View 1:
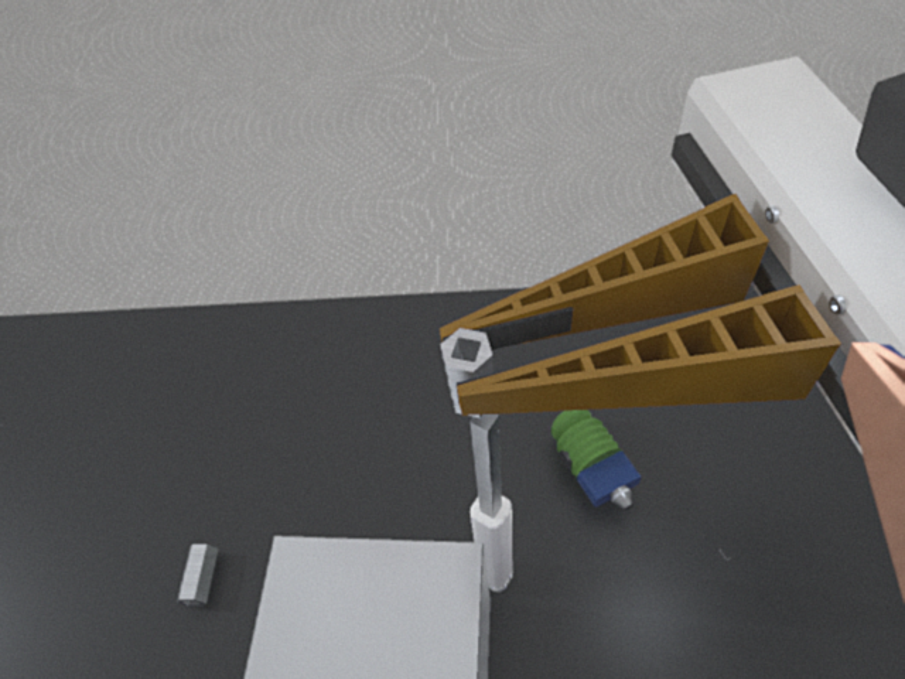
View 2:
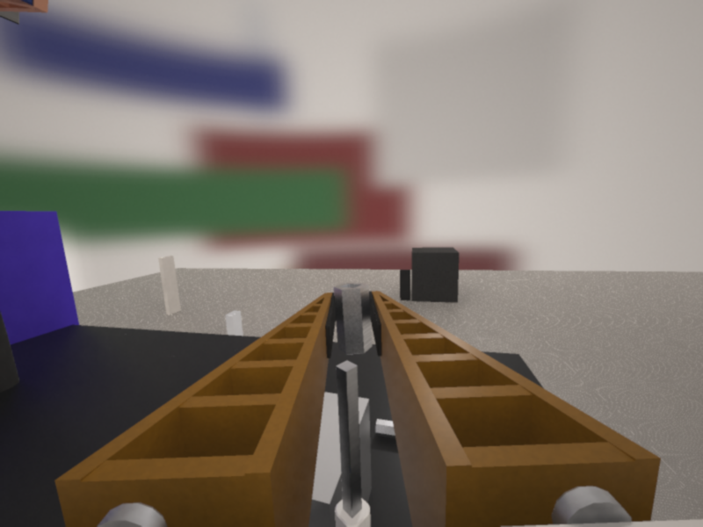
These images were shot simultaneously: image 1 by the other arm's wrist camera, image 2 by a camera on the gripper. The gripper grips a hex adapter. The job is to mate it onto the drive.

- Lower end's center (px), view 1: [473, 397]
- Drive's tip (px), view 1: [484, 418]
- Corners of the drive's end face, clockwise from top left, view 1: [480, 405], [498, 415], [487, 431], [469, 421]
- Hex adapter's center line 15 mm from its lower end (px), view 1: [469, 371]
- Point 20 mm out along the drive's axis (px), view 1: [481, 382]
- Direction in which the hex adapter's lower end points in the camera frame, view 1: [0.09, 0.53, 0.84]
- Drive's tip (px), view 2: [346, 365]
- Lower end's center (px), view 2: [355, 347]
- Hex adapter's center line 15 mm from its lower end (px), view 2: [352, 312]
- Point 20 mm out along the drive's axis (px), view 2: [344, 319]
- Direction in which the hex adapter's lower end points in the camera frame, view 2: [0.07, 0.99, 0.13]
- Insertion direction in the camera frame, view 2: [0.03, 0.99, 0.16]
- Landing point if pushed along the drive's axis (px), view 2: [355, 363]
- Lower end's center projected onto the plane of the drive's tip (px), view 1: [475, 409]

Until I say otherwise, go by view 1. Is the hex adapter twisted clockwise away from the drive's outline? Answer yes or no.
No

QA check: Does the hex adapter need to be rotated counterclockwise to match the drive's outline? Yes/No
No

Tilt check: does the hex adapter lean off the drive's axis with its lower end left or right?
Right

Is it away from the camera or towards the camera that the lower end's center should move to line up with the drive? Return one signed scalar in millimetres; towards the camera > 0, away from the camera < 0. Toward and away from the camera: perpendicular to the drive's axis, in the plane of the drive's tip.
3.3

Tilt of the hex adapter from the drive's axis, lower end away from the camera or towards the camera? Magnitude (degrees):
2.1° away

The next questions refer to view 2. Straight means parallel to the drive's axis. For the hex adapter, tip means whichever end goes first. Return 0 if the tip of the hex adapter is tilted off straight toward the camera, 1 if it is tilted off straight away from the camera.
0

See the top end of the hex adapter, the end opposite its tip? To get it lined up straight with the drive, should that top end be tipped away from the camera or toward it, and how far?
Toward the camera, 2.1 degrees.

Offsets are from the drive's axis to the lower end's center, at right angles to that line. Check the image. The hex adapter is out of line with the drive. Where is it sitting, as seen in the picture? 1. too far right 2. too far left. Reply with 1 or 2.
1
